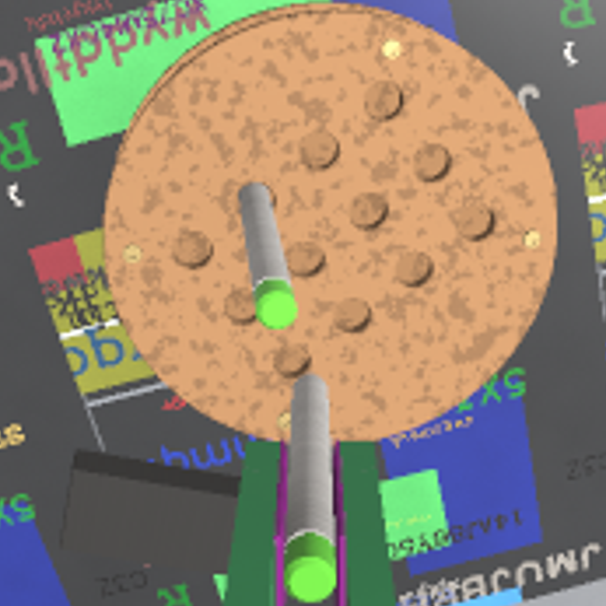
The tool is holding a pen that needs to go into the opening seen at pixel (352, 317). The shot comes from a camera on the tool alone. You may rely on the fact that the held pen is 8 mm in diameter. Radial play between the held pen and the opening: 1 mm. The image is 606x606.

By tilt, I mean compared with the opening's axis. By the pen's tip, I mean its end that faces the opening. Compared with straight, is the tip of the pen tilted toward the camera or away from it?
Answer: The tip is tilted 8° away from the camera.
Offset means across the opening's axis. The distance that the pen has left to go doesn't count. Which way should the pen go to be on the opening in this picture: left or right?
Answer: right
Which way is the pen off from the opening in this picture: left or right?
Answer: left
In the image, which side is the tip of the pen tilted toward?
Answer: Right
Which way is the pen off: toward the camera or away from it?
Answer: Toward the camera, 8.1 mm.
